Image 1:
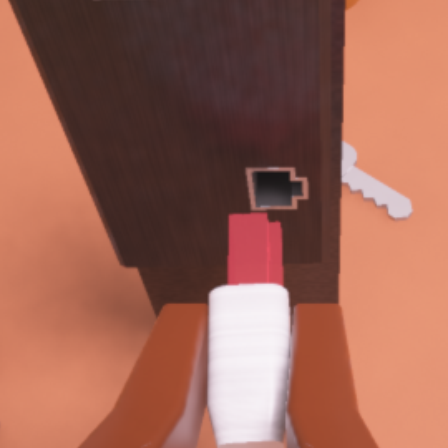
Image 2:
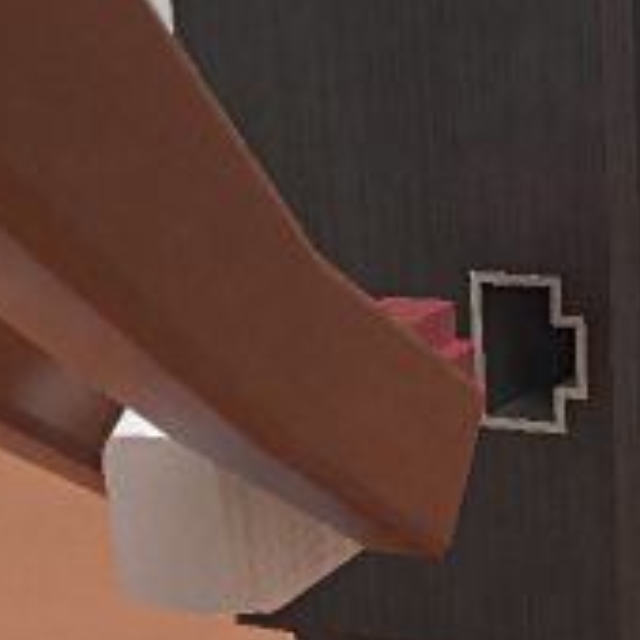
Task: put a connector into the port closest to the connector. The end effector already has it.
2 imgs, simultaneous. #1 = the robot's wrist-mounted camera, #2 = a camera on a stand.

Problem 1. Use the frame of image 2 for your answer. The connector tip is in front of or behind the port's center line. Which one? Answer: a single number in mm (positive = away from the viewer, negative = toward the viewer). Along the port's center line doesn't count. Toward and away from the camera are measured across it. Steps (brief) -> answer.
Image 2: leading end at (425, 365), port at (518, 353)
Image 1: leading end at (250, 229), port at (272, 189)
Let g be the gap along the axis, d the offset away from image 2's camera, and s the offset downward in image 2
s ≈ -2.9 mm
In image 2 it looks 7.4 mm out along the axis: 0.53 g + 0.85 d + 0.01 s = 7.4
In image 1 it looks 7.3 mm out along the axis: 0.83 g + 0.29 d + 0.47 s = 7.3
Solving: g = 9.4 mm, d = 2.9 mm
=> 2.9
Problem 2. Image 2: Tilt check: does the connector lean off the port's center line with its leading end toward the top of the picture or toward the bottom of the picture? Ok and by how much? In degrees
2 degrees up
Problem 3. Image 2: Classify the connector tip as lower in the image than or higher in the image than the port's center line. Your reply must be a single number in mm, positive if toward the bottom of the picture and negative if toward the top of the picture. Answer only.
-2.9
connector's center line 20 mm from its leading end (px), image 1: (251, 332)
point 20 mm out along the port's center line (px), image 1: (271, 284)
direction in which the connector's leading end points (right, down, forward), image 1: [-0.06, -0.84, 0.54]
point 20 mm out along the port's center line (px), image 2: (402, 417)
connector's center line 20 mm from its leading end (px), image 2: (306, 438)
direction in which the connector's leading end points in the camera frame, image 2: [0.50, -0.45, 0.74]
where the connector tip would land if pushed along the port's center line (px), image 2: (479, 336)
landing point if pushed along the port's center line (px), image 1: (251, 186)
